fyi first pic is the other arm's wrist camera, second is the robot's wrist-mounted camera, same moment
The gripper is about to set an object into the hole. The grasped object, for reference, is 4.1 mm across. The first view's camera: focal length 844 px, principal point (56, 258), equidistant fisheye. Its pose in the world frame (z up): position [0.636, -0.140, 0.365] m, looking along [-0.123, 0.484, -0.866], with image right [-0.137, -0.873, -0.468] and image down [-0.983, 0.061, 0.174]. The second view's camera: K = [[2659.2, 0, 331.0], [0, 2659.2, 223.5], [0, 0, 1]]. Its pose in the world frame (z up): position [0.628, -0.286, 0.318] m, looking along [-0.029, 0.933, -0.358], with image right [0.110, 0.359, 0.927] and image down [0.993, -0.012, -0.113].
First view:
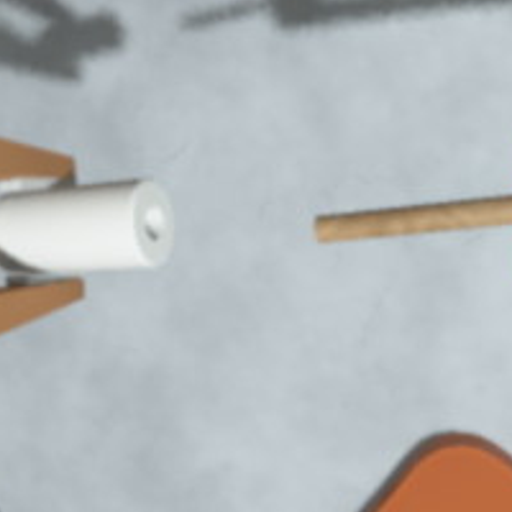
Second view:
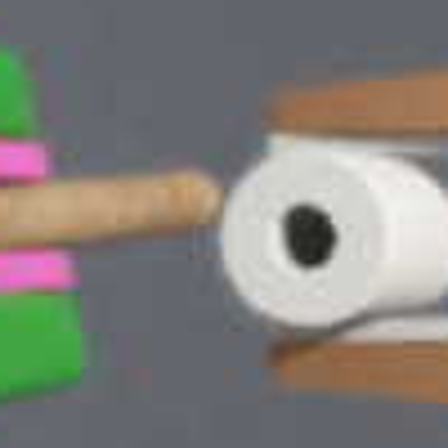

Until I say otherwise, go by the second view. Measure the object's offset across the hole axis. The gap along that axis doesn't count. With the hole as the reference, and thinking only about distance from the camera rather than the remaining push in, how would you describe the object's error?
Further from the camera than the target
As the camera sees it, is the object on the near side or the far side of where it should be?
the far side
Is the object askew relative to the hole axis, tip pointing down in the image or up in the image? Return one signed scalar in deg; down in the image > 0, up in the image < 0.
-2.5
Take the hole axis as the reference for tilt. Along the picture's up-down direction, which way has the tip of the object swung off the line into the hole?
Upward
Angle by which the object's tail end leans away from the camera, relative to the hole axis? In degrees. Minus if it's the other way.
0.6
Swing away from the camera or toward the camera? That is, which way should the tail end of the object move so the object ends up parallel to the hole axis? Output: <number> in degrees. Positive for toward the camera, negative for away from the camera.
0.6
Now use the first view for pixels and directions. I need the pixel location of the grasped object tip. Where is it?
(318, 229)
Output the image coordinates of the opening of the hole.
(154, 222)
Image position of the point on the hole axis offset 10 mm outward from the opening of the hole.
(210, 218)
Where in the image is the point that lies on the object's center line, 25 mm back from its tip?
(485, 212)
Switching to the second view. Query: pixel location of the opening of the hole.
(303, 238)
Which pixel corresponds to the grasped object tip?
(192, 200)
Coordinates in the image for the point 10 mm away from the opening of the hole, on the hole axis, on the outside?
(269, 238)
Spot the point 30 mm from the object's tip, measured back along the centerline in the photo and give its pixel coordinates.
(33, 217)
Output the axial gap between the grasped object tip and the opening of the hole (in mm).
27.1 mm
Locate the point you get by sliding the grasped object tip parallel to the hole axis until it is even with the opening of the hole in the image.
(294, 204)
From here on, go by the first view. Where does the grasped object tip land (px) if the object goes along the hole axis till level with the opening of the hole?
(157, 239)
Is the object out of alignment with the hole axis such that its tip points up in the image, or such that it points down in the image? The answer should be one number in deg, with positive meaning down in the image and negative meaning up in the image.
2.5
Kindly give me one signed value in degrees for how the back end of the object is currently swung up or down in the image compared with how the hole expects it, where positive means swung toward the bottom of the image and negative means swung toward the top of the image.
-2.5°
